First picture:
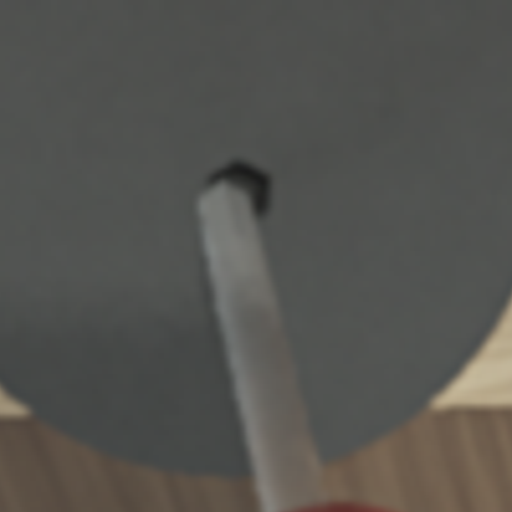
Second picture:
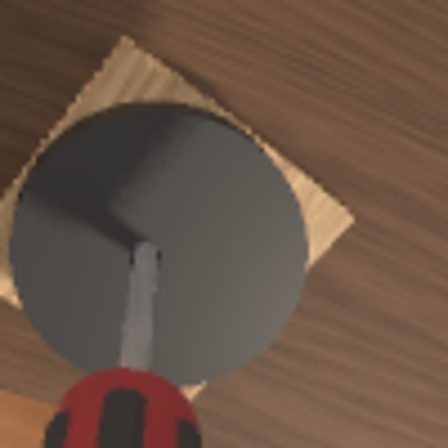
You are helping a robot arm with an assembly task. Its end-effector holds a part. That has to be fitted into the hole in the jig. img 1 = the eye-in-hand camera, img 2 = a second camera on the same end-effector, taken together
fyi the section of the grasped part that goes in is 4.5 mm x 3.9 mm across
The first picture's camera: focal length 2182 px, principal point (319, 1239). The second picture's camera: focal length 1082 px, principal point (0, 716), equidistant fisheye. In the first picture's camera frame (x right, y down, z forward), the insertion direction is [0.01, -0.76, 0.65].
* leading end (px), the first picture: (223, 207)
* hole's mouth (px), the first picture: (240, 194)
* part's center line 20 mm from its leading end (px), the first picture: (252, 327)
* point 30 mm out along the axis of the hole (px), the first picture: (225, 377)
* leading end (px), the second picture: (146, 251)
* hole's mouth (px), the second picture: (145, 259)
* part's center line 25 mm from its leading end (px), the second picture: (139, 311)
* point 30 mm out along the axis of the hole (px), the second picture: (157, 315)
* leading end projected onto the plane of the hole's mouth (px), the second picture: (146, 251)
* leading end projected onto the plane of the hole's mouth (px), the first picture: (224, 205)
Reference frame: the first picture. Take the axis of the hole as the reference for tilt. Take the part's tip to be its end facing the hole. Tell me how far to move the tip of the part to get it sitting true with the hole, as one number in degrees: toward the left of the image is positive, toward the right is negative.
-9°
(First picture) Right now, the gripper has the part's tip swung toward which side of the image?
Left
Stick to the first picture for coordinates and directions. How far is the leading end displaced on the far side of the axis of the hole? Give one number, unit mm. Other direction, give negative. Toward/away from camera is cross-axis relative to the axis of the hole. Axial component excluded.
1.0
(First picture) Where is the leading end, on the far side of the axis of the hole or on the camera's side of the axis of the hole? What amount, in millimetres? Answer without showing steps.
1.0 mm to the far side
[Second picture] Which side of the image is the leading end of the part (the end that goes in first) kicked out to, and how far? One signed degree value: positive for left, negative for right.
-7°
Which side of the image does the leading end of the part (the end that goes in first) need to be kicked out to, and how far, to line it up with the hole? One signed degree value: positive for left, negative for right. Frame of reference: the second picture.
7°
